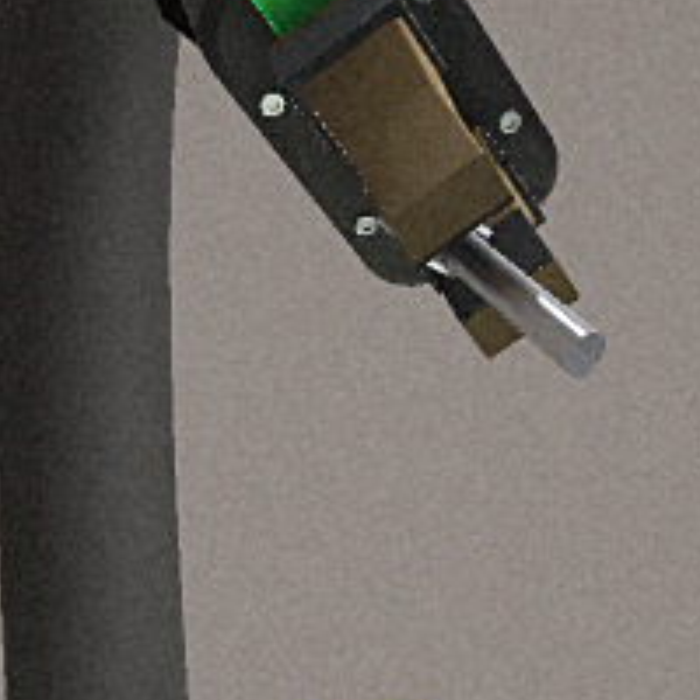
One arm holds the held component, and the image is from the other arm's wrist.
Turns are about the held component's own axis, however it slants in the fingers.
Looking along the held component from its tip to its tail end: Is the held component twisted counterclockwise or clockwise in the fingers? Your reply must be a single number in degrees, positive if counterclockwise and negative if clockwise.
20

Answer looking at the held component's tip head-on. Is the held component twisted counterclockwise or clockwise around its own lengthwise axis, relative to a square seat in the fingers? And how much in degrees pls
Counterclockwise, 20°

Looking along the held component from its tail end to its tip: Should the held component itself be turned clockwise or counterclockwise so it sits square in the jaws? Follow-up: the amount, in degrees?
Counterclockwise, 20°

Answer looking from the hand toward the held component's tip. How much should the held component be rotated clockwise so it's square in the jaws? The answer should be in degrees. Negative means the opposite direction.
-20
